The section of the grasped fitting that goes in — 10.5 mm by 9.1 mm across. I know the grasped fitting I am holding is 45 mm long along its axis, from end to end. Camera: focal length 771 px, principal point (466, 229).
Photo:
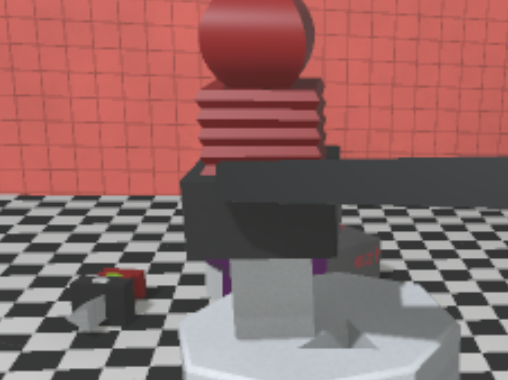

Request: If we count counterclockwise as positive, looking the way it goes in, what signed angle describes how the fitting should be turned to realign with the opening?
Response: -6.3°
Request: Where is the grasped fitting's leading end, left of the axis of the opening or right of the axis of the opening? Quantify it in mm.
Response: 8.5 mm left
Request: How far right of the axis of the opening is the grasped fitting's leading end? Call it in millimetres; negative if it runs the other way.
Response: -8.5
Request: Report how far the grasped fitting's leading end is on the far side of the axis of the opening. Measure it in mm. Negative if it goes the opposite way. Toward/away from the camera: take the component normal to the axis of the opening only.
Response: 4.1
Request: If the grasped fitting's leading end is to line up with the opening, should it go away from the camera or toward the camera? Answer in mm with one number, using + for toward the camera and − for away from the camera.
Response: 4.1
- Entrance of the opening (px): (341, 338)
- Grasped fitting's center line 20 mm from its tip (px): (270, 190)
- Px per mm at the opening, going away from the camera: 3.2
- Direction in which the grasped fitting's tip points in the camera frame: [-0.03, 0.95, 0.30]
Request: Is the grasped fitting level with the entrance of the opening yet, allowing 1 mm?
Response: Yes
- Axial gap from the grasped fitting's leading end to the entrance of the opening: 0.2 mm
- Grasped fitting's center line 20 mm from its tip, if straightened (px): (268, 190)
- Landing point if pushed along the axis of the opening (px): (277, 330)
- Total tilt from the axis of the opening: 0.8 deg
